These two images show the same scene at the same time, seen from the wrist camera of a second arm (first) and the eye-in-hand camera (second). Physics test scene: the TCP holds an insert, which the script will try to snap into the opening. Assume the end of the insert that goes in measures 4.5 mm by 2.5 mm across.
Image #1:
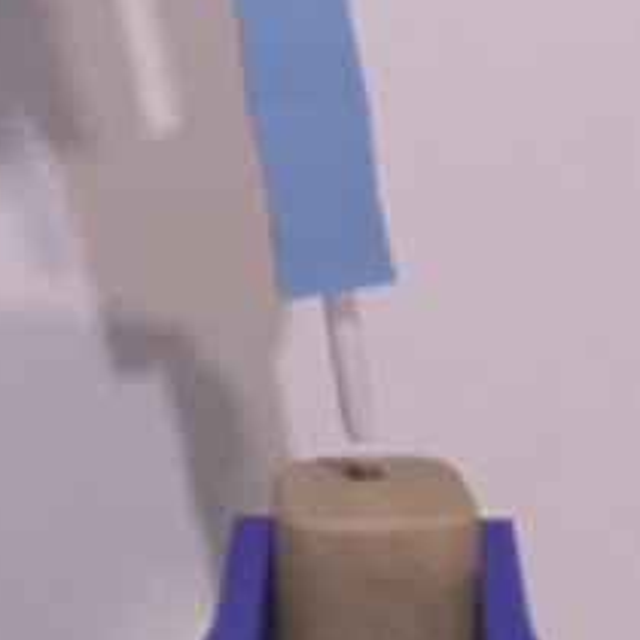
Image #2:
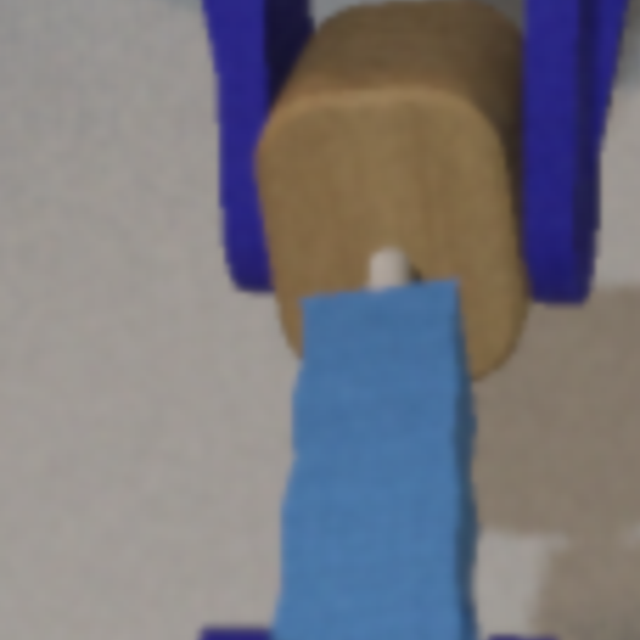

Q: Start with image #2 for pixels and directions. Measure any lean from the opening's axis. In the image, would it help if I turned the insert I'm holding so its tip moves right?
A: Yes

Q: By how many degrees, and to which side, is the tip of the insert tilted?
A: 6.9° to the left

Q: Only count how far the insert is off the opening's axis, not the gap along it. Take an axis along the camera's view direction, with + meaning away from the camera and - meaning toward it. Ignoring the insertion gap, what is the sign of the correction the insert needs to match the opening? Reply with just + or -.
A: +

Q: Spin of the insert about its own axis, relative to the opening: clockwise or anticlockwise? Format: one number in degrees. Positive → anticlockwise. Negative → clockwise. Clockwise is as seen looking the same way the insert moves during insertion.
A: 0.3

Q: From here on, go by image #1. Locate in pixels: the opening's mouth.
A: [364, 473]

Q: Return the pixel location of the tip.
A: [360, 436]

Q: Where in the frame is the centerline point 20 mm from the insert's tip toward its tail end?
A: [320, 186]

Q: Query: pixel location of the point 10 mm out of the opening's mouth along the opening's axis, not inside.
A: [363, 351]

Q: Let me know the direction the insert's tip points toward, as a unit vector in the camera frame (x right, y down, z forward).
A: [0.15, 0.97, 0.18]

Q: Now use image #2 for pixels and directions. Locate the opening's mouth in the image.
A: [401, 298]

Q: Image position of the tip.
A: [393, 277]

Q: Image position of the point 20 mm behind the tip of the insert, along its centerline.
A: [387, 417]

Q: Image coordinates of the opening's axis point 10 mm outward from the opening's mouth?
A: [374, 371]

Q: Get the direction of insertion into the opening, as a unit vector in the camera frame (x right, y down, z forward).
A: [0.14, -0.41, 0.90]

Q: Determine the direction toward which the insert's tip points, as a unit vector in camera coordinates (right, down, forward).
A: [-0.01, -0.36, 0.93]

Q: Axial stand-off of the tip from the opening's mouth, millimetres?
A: 3.9 mm

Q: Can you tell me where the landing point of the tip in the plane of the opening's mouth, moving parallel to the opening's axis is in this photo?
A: [403, 250]

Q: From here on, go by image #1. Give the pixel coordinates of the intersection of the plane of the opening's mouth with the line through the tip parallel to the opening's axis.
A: [361, 484]

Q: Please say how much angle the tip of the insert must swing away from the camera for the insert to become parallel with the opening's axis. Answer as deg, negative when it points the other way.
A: -2.8
